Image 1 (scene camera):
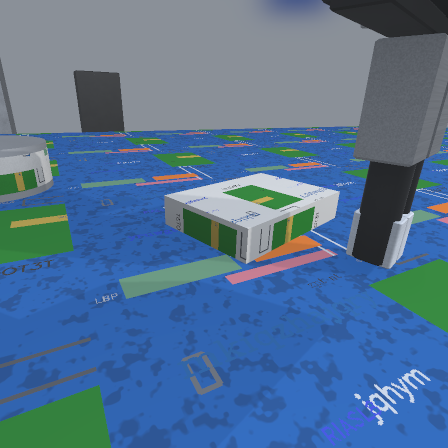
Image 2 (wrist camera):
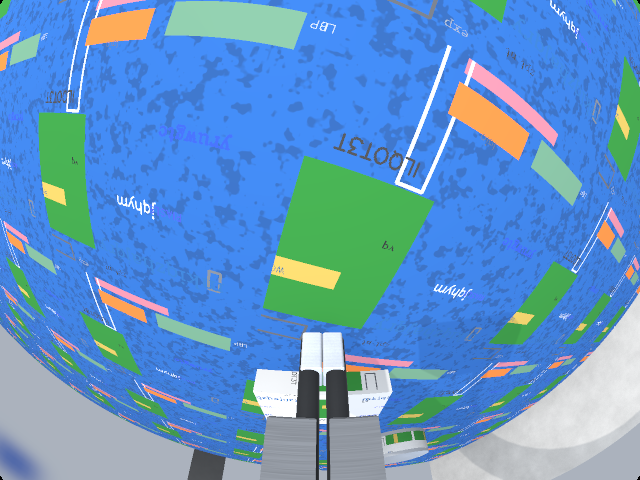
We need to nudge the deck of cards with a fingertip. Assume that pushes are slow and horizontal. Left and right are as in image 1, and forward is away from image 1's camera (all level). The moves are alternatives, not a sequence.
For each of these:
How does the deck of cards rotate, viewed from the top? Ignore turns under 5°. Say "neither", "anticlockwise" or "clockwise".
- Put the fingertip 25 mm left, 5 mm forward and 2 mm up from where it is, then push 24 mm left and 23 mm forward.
clockwise
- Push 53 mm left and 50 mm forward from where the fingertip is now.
neither
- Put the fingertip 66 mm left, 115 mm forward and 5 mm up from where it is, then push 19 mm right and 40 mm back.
clockwise
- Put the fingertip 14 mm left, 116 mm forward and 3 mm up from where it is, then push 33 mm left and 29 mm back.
anticlockwise
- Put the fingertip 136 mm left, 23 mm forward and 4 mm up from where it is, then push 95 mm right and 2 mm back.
anticlockwise
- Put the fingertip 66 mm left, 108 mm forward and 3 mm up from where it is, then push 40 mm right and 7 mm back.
clockwise
